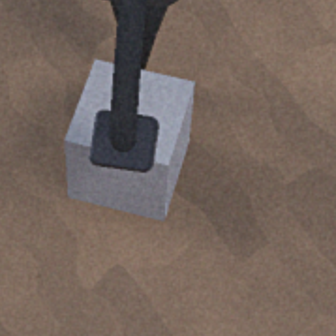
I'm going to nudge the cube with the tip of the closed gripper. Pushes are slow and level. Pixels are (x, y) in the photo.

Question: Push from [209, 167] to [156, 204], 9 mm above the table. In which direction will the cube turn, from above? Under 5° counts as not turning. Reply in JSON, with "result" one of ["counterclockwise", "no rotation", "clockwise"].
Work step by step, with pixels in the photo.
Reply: In the photo, it goes mostly left.
The center of mass is at [130, 141]. Projected to the push's height, it's at [129, 161].
The push's line passes below the center of mass.
Pushing left, below the center of mass, turns it clockwise.
Answer: {"result": "clockwise"}
